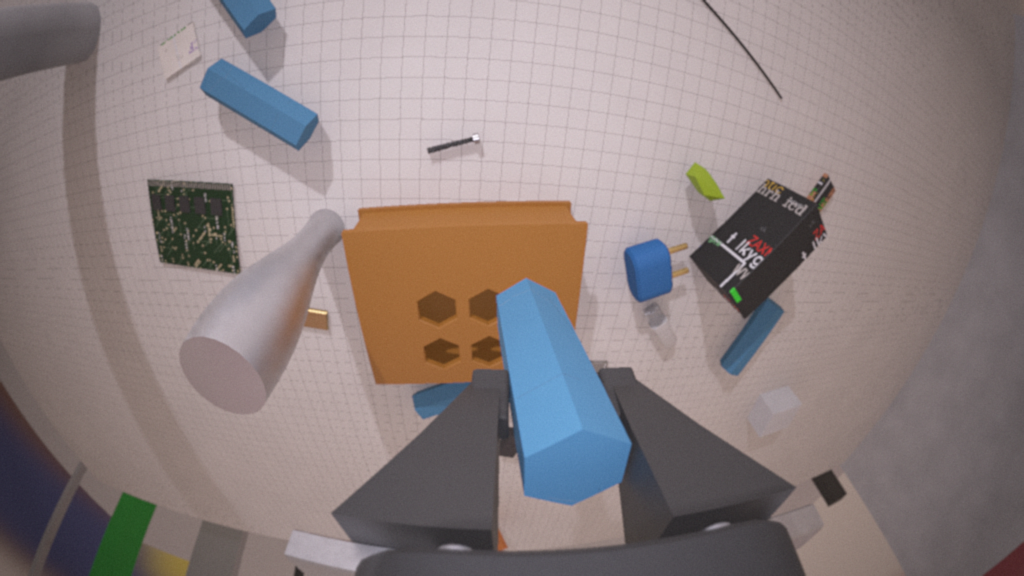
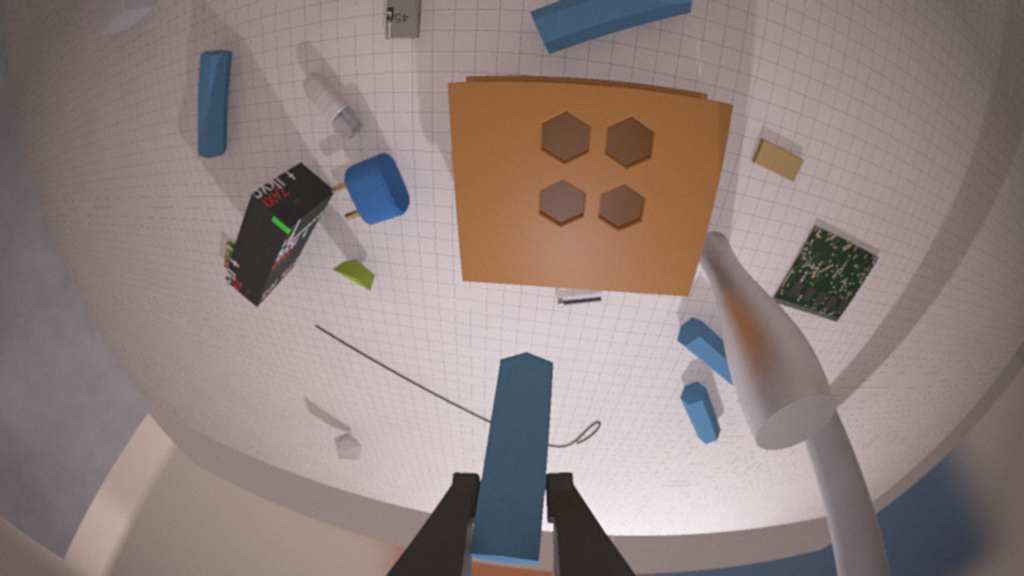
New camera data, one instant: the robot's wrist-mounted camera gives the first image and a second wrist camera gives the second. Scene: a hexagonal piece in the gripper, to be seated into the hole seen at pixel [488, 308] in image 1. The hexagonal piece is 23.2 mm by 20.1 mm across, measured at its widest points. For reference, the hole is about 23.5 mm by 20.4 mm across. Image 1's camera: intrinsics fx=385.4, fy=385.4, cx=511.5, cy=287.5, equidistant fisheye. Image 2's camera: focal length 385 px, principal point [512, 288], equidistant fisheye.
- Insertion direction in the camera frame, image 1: [-0.11, -0.51, 0.85]
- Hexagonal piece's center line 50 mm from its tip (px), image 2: [513, 495]
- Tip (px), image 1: [526, 309]
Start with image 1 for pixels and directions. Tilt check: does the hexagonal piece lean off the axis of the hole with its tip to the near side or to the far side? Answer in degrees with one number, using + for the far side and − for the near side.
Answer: +8
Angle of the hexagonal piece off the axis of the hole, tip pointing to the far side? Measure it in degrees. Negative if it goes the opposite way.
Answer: +8
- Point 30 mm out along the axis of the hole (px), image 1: [492, 343]
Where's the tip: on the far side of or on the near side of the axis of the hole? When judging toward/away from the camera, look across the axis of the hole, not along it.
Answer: Near side
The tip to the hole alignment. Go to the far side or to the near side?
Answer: Far side
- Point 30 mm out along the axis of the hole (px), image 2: [561, 233]
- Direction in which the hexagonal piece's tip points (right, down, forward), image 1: [-0.10, -0.38, 0.92]
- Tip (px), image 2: [527, 369]
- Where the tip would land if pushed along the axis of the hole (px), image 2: [538, 276]
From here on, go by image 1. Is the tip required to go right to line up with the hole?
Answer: No
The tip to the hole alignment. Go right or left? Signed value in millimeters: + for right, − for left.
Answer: -15.5
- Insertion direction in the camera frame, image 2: [0.12, -0.58, 0.80]
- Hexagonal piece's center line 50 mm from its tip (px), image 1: [555, 401]
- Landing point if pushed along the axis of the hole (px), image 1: [507, 236]
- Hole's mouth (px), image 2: [562, 203]
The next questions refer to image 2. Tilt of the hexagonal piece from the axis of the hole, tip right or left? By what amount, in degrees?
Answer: Left, 1°
